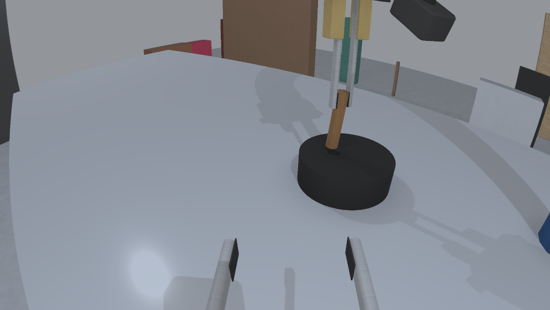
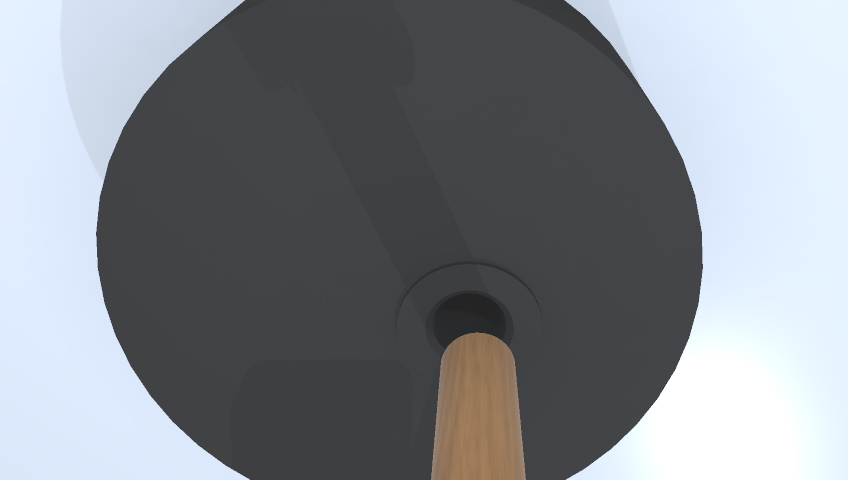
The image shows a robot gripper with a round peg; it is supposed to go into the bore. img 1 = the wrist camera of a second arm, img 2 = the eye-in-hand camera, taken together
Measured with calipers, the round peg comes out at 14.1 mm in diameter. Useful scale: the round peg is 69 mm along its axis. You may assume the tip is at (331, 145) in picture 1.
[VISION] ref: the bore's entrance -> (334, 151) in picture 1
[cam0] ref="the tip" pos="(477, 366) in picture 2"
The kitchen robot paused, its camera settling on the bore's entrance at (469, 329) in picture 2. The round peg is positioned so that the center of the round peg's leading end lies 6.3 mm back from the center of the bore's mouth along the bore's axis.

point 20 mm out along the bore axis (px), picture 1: (336, 136)
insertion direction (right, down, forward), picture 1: [-0.02, 0.87, 0.49]
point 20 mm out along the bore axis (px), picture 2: (469, 388)
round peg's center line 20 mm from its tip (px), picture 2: (478, 419)
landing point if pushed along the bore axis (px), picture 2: (477, 349)
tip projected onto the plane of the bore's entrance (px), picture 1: (330, 150)
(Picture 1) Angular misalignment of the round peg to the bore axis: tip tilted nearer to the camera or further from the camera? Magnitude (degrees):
further, 5°
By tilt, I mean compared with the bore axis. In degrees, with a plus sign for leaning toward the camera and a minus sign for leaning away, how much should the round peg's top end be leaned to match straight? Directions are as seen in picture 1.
-5°
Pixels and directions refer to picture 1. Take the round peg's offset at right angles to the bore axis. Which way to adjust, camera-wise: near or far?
Near.
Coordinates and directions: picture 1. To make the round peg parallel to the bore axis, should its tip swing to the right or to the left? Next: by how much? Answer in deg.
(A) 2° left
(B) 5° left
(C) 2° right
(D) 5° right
D
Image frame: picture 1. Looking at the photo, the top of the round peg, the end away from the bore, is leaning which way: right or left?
right
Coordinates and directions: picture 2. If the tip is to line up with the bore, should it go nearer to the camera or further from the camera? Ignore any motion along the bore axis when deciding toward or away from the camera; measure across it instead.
nearer
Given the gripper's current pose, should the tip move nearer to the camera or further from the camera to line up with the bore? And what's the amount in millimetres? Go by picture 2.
nearer, 4.5 mm
